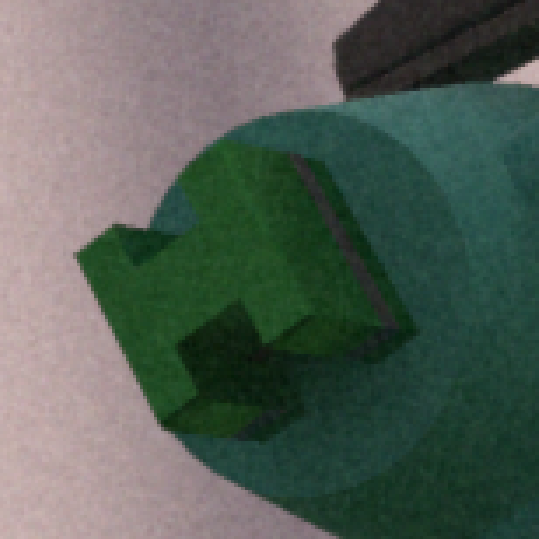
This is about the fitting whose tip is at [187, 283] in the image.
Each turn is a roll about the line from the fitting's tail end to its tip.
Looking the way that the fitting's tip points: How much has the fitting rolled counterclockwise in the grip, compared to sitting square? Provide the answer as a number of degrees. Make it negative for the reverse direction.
-9
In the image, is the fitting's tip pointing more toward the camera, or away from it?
toward
